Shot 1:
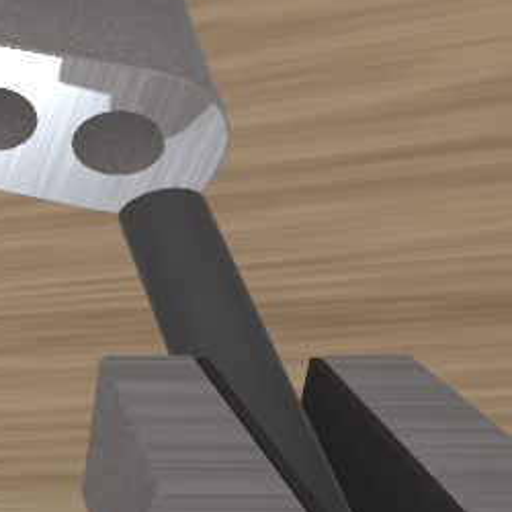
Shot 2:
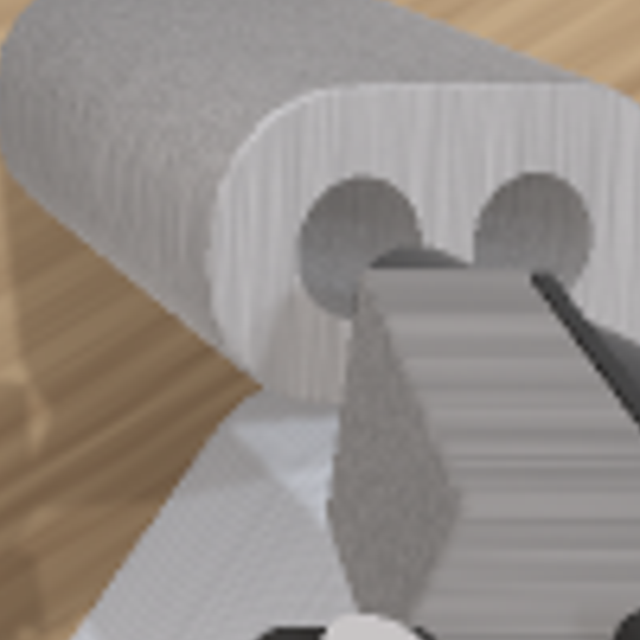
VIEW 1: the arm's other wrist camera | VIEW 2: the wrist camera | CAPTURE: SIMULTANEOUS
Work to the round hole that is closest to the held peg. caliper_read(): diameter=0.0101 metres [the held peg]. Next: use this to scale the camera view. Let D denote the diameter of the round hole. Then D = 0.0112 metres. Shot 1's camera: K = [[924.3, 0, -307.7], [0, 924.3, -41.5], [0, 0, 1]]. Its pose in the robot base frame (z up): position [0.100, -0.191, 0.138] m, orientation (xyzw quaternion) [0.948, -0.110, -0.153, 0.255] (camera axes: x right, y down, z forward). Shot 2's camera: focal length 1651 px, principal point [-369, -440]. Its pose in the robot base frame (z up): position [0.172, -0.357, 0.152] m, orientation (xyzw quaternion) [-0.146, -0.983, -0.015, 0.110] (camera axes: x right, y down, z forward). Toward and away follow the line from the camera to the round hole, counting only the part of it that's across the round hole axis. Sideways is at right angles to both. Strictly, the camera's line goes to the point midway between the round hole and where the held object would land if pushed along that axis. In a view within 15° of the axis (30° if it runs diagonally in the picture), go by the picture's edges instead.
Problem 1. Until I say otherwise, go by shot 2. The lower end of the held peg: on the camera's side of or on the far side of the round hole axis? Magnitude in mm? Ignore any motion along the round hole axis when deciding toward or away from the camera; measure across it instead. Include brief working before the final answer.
Shot 2: leading end at [422, 320], round hole at [359, 248]
Shot 1: leading end at [161, 211], round hole at [117, 143]
Let g be the gap along the axis, d the offset away from shot 2's camera, and s the offset downward in shot 2
s ≈ 2.0 mm
In shot 2 it looks 5.5 mm out along the axis: 0.66 g + 0.75 d - 0.01 s = 5.5
In shot 1 it looks 8.4 mm out along the axis: 0.67 g - 0.6 d - 0.43 s = 8.4
Solving: g = 11.4 mm, d = -2.7 mm
=> camera's side, 2.7 mm

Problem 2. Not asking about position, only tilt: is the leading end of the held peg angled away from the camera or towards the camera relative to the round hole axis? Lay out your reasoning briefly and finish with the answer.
If it were straight, the held peg would be seen about 43° from end-on
It's seen about 27° from end-on
Its rear end leans 43 - 27 = 16° towards the camera, so its leading end points away from the camera
=> away

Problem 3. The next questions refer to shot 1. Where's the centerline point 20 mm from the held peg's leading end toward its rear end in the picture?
[233, 380]

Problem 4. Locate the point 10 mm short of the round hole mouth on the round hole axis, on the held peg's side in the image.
[129, 199]

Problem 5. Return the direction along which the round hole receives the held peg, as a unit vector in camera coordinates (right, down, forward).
[0.23, -0.52, 0.82]

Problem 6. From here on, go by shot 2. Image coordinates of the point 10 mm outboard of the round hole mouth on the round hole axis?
[449, 303]

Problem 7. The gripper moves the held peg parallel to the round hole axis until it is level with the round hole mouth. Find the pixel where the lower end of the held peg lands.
[321, 254]

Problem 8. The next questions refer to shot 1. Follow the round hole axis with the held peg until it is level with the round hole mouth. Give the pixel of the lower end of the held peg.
[145, 146]

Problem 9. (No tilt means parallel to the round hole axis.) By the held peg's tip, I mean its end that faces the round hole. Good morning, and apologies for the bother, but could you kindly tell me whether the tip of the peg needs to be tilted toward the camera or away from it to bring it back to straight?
Away

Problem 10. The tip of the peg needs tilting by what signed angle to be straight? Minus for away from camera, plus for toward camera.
-15°
